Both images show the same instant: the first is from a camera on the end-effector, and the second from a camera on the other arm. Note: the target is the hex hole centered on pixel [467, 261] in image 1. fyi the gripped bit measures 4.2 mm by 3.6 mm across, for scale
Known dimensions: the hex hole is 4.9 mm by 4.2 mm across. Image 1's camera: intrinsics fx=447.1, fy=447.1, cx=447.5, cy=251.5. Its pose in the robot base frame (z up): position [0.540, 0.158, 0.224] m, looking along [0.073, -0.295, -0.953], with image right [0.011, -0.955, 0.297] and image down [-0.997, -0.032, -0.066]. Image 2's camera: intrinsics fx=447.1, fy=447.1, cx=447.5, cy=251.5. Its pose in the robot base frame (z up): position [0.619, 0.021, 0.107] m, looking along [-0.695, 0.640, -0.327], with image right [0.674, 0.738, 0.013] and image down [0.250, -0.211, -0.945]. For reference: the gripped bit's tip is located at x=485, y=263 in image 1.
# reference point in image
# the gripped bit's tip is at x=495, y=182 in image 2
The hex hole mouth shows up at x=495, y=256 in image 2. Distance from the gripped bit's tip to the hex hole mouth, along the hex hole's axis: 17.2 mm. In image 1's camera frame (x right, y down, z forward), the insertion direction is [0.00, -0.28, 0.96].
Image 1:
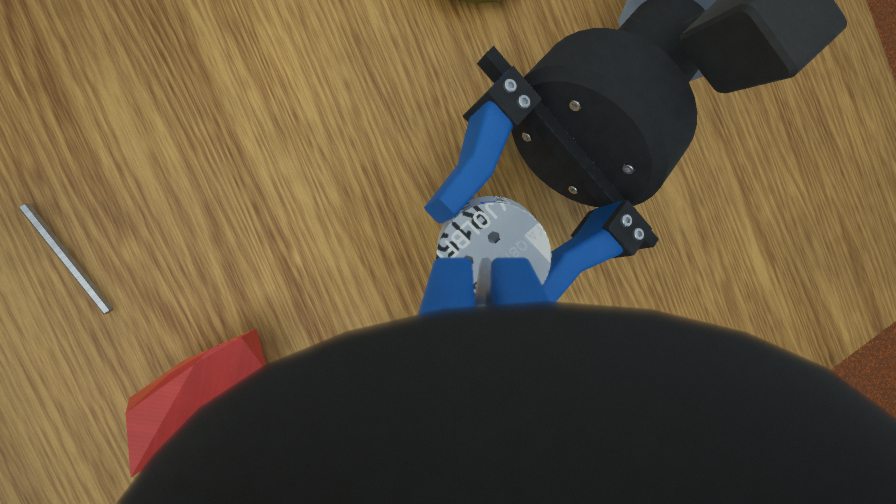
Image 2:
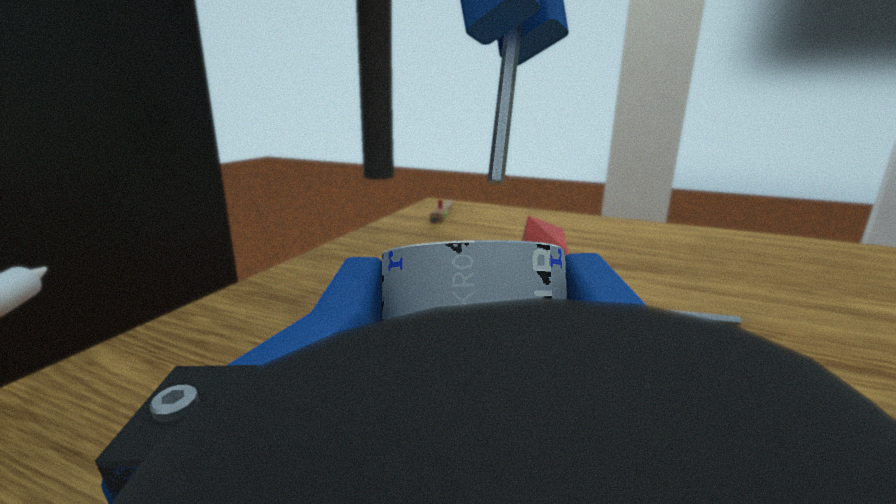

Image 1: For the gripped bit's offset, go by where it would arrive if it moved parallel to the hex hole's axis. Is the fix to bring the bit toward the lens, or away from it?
Away from the lens, 3.6 mm.
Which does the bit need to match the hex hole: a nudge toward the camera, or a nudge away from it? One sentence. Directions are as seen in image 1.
It needs a nudge away from the camera.
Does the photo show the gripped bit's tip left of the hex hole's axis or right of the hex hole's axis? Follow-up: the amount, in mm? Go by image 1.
6.1 mm right
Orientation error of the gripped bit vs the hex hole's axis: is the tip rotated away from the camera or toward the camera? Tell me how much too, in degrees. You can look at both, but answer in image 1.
6.7 degrees away
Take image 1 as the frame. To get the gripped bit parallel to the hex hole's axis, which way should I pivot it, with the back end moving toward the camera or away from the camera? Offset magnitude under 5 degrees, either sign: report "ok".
Away
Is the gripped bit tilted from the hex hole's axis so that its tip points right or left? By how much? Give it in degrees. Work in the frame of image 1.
4.4 degrees right
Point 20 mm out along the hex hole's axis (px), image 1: x=470, y=279
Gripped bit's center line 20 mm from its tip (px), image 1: x=484, y=277
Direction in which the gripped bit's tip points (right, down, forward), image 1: [0.10, -0.18, 0.98]
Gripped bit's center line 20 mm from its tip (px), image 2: x=504, y=104
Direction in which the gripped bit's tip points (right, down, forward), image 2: [-0.12, 0.98, -0.12]
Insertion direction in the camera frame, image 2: [0.02, 0.99, -0.12]
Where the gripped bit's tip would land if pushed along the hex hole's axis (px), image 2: x=497, y=253
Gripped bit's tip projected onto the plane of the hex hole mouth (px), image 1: x=482, y=248
